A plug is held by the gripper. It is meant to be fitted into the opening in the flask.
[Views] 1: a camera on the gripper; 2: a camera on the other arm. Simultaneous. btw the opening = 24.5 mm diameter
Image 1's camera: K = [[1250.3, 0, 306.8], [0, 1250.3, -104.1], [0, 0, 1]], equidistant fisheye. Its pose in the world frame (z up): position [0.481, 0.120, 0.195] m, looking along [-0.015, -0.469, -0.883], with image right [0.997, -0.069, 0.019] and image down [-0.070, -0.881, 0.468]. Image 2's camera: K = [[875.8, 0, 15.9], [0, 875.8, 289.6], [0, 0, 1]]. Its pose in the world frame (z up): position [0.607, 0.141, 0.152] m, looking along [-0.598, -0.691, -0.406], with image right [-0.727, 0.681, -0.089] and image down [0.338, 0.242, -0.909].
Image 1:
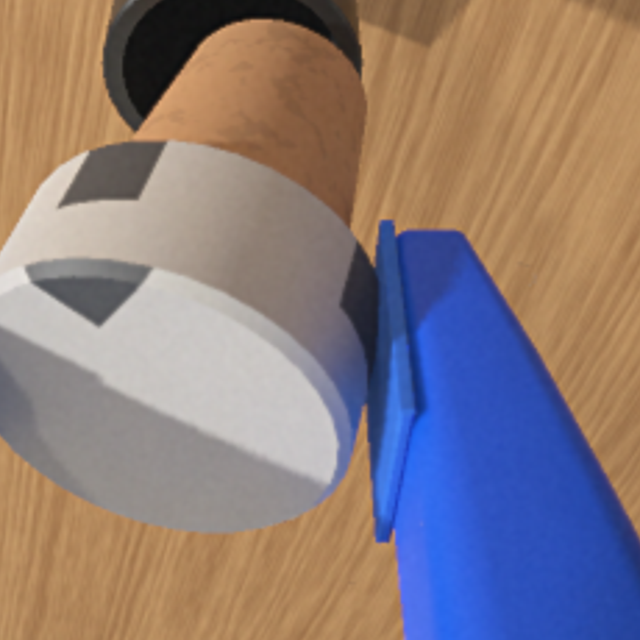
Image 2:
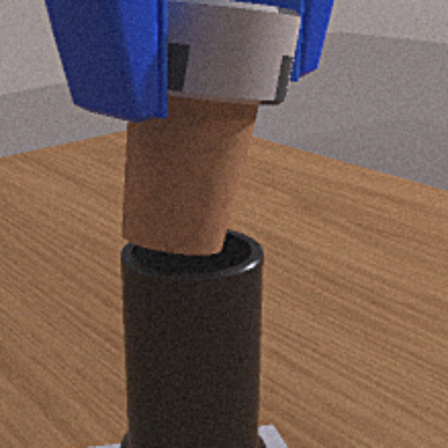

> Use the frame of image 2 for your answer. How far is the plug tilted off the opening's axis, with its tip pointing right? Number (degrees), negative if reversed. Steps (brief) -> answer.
Tip at (171, 241)
30 mm back along its center line: (195, 91)
If it were straight, that would be at (168, 94)
The difference has a component of 26.9 px right
At about 5.31 px/mm, that's 26.9 / 5.31 = 5.1 mm
Its tail end leans asin(5.1 / 30) = 10° that way, so its tip points left
=> -10
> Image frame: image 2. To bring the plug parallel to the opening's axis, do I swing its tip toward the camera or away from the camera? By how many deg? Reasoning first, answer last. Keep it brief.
If it were straight, the plug would be seen about 69° from end-on
It's seen about 78° from end-on
Its tail end leans 78 - 69 = 9° away from the camera, so its tip points toward the camera
=> 9 deg away
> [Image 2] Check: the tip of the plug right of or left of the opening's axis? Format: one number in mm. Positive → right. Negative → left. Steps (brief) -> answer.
Tip at (171, 241), opening at (190, 250)
Gap along the axis ≈ 3.2 mm
Pushed straight in, it lands at (171, 255)
Its miss has a component of 19.6 px left
Scale that way ≈ 4.94 px/mm
Offset = 19.6 / 4.94 = 4.0 mm
=> -4.0
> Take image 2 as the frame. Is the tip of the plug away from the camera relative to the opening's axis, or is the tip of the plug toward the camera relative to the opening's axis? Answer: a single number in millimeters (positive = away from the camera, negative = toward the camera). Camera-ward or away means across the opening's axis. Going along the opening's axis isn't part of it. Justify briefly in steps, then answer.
Image 2: tip at (171, 241), opening at (190, 250)
Image 1: tip at (275, 98), opening at (231, 74)
Let g be the gap along the axis, d the offset away from image 2's camera, and s the offset to the right in image 2
s ≈ -4.0 mm
In image 2 it looks 1.8 mm out along the axis: 0.93 g + 0.37 d = 1.8
In image 1 it looks 4.9 mm across the axis (right is positive): -0.7 d - 0.72 s = 4.9
Solving: g = 3.1 mm, d = -2.9 mm
=> -2.9
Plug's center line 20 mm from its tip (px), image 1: (228, 215)
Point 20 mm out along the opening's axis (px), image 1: (225, 193)
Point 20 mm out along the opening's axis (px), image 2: (190, 156)
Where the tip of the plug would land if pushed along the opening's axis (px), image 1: (276, 80)
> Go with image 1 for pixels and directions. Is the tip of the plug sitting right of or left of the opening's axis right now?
Right
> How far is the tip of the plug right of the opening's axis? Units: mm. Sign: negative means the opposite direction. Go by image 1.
4.9
